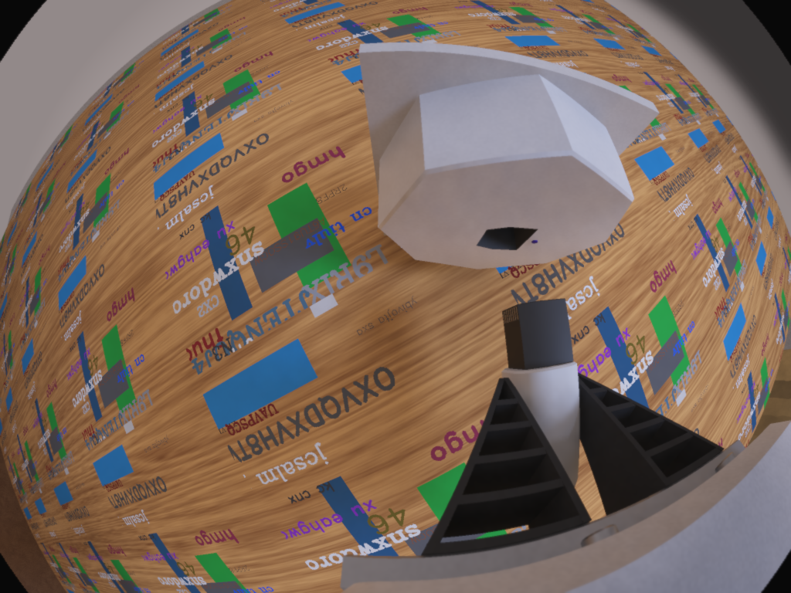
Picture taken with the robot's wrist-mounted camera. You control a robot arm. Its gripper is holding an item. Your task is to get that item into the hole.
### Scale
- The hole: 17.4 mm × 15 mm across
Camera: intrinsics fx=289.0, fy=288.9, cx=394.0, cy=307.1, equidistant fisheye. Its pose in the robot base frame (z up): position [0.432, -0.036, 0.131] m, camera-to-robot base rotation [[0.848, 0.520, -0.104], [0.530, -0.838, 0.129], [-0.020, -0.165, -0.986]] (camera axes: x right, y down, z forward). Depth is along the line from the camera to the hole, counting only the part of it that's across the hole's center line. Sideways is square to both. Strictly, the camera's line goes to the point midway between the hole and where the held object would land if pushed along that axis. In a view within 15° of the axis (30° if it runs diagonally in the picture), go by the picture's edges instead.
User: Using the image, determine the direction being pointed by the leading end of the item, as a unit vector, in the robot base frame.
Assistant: [-0.60, 0.80, 0.00]

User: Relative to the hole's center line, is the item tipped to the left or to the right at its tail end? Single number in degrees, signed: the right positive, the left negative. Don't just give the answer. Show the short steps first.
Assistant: Leading end at (530, 305)
30 mm back along its center line: (540, 408)
If it were straight, that would be at (532, 409)
The difference has a component of 8.3 px to the right
At about 3.36 px/mm, that's 8.3 / 3.36 = 2.5 mm
Its tail end leans asin(2.5 / 30) = 5° that way, so its leading end points to the left
Answer: 5

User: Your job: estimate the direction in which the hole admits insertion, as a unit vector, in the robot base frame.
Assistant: [-0.53, 0.85, 0.00]
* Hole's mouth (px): (504, 239)
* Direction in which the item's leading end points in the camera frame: [-0.09, -0.98, 0.17]
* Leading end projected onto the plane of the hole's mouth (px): (523, 240)
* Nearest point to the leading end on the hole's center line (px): (510, 305)
